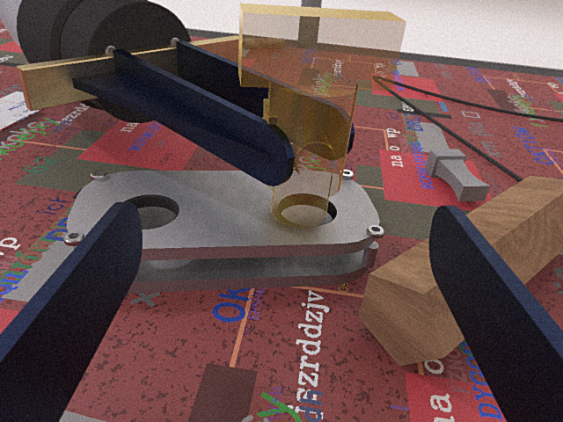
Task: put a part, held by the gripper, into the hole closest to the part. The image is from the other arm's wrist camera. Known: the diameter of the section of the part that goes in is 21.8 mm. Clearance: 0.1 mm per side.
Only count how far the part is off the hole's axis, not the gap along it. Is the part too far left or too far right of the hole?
left
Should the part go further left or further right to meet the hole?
right
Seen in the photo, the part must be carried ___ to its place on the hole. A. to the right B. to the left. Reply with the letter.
A
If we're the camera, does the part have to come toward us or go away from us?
away from us
